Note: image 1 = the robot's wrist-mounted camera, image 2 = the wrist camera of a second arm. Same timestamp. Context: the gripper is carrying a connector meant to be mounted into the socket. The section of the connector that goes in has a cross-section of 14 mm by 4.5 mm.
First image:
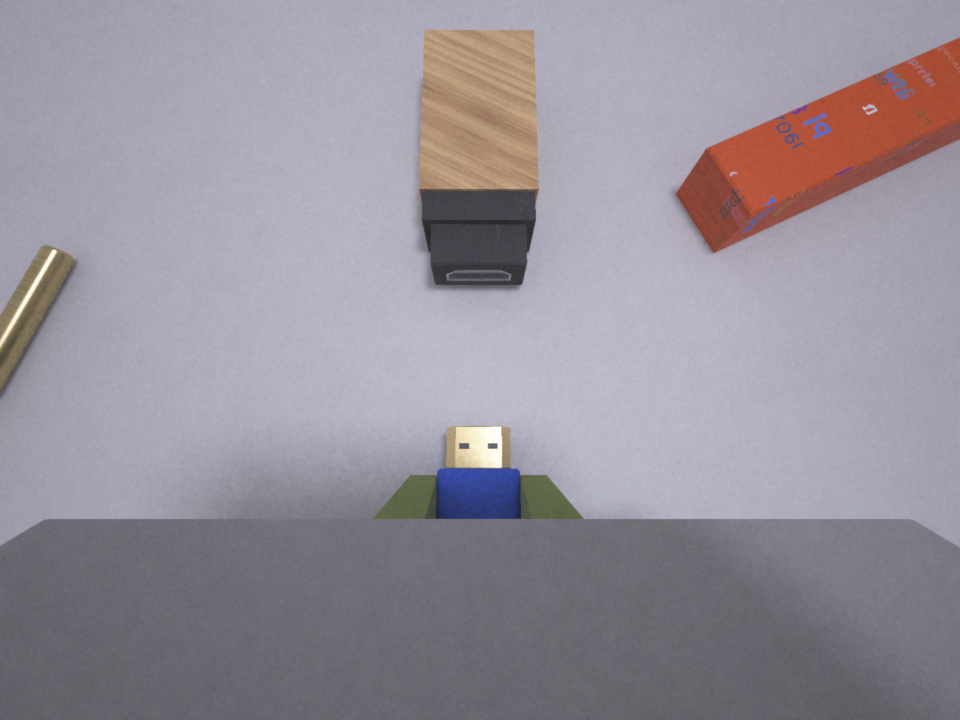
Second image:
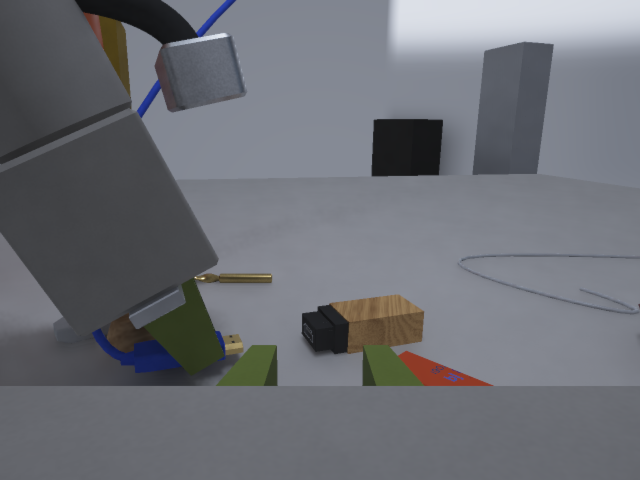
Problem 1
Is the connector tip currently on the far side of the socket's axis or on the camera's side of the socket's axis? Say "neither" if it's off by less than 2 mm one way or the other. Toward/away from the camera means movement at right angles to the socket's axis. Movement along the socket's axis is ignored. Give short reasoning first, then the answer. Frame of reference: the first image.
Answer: The first image: leading end at [478, 427], socket at [478, 275]
The second image: leading end at [240, 342], socket at [308, 332]
Let g be the gap along the axis, d the offset away from the first image's camera, and s the offset to the right in the first image
s ≈ 0.0 mm
In the first image it looks 33.0 mm out along the axis: 0.92 g + 0.4 d = 33.0
In the second image it looks 0.0 mm across the axis (down is positive): 0.89 d + 0.45 s = 0.0
Solving: g = 35.9 mm, d = 0.0 mm
Answer: neither
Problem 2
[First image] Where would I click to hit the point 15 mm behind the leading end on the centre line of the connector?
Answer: [478, 497]
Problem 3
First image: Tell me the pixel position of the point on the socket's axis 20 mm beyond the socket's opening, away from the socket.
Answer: [478, 356]
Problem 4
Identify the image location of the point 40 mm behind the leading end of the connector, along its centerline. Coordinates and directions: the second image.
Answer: [156, 354]
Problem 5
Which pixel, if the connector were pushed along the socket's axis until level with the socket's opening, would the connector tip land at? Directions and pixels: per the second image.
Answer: [308, 332]
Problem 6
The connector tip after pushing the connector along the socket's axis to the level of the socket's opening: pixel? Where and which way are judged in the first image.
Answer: [478, 275]
